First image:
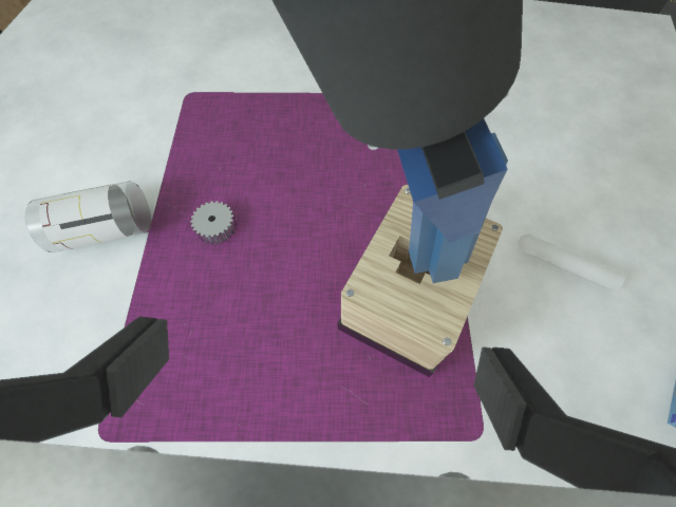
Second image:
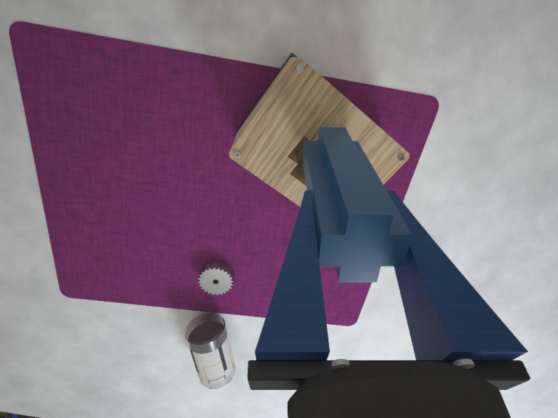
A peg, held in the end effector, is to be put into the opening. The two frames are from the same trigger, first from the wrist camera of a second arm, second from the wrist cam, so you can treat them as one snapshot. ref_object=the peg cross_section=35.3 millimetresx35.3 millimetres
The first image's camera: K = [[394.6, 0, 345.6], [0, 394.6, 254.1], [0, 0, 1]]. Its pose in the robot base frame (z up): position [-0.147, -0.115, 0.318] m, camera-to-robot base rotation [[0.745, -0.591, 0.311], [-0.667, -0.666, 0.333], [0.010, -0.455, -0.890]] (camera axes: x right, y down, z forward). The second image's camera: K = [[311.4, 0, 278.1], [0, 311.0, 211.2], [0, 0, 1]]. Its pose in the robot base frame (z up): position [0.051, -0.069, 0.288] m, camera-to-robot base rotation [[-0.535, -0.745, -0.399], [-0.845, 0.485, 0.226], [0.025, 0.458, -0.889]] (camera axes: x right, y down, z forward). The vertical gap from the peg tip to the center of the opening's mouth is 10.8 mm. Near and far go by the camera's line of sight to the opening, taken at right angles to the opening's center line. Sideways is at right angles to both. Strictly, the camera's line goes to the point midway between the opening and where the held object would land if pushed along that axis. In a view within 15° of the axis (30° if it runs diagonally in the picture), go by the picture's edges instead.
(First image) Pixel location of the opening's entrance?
[418, 256]
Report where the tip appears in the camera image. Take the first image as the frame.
[437, 257]
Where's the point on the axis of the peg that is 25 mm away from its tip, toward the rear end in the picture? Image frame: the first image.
[442, 238]
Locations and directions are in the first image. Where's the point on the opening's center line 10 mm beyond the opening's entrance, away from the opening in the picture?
[420, 250]
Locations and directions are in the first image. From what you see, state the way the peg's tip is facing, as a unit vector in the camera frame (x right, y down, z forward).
[0.10, 0.46, 0.88]
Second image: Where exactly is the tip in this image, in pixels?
[329, 153]
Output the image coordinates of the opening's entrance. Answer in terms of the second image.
[315, 161]
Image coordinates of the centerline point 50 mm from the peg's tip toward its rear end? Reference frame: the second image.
[342, 189]
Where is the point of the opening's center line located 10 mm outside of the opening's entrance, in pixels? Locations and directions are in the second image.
[317, 166]
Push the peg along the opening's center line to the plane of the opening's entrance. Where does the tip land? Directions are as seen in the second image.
[327, 148]
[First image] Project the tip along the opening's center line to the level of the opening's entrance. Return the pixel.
[434, 264]
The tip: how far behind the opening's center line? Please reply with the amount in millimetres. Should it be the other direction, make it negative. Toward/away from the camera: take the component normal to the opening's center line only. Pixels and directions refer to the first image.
-0.5
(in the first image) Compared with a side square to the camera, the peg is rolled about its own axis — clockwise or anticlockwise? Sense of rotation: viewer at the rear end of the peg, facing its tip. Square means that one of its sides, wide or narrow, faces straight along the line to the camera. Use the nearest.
Anticlockwise
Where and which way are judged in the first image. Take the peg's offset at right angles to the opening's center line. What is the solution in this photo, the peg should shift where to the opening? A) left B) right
A
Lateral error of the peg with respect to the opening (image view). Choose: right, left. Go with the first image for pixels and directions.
Right
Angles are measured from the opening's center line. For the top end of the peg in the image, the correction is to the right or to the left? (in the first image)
right
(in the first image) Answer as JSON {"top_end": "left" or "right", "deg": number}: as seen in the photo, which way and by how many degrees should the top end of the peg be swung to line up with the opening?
{"top_end": "right", "deg": 6}
